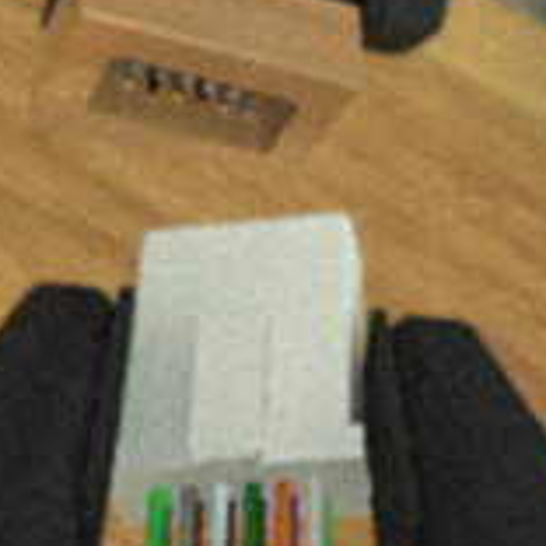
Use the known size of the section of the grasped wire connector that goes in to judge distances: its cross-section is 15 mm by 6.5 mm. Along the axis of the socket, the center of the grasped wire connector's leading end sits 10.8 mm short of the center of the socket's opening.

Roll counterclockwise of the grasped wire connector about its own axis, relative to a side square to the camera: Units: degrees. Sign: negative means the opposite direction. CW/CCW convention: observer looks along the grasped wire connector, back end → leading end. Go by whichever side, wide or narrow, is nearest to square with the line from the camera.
13
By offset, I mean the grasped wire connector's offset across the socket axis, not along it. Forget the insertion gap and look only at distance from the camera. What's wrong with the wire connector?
Too far from the camera.
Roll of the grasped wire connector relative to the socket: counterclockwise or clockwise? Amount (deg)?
33° counterclockwise
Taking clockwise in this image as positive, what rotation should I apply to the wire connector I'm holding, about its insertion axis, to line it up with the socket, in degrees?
+33°
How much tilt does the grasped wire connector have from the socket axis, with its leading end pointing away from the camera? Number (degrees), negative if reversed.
2
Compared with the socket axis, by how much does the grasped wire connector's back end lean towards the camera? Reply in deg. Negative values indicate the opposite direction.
2
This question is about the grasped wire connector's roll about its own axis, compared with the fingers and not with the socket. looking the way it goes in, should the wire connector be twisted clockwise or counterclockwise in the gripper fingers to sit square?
clockwise
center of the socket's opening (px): [192, 107]
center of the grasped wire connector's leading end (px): [252, 246]
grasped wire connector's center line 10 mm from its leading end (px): [246, 373]
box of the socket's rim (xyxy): [83, 54, 302, 156]
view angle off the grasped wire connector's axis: 54°
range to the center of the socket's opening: 10.7 cm
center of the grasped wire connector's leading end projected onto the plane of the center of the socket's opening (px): [252, 128]
